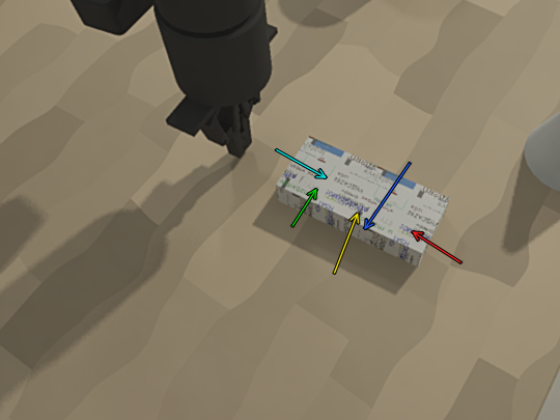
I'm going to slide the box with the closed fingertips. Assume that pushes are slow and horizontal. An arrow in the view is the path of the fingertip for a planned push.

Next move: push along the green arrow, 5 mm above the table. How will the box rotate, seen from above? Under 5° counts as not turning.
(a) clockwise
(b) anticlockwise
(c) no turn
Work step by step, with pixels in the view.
The push goes from (292, 225) to (315, 189).
In the view, it goes mostly up.
The center of mass is at (361, 199). Projected to the push's height, it's at (361, 204).
The push's line passes left of the center of mass.
Pushing up, left of the center of mass, turns it clockwise.
Answer: a
